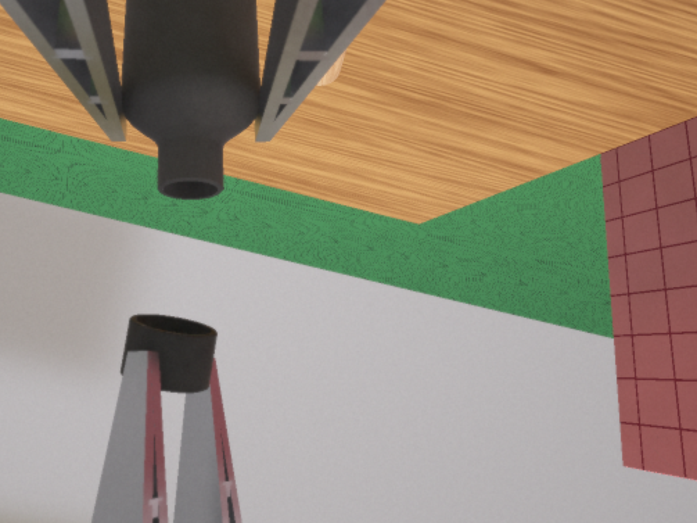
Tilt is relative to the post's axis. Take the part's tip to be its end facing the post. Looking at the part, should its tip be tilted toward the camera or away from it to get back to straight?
away

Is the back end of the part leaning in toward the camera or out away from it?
away

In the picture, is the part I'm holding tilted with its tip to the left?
No

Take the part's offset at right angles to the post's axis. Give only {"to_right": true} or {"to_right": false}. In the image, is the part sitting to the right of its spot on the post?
{"to_right": false}

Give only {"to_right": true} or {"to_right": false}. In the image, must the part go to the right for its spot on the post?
{"to_right": true}

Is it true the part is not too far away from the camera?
No

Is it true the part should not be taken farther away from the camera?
Yes
